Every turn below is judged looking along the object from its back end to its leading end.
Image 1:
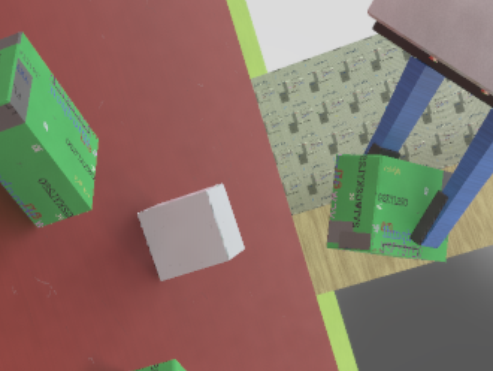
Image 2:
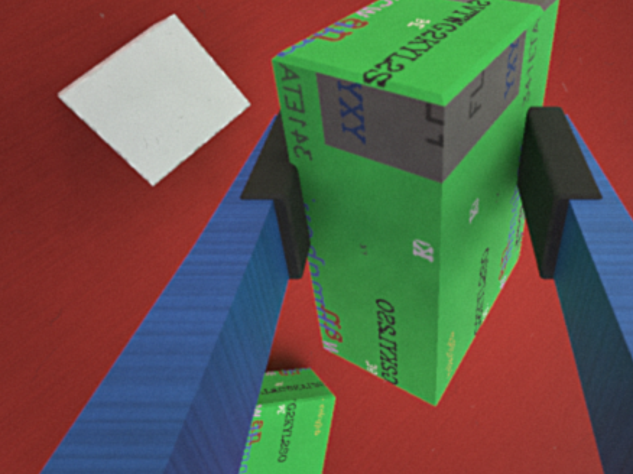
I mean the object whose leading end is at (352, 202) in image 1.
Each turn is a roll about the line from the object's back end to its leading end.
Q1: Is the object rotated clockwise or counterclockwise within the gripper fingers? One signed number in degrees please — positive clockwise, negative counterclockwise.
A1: 29
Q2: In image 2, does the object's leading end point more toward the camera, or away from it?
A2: Away
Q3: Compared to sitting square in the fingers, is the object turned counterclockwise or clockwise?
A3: Clockwise
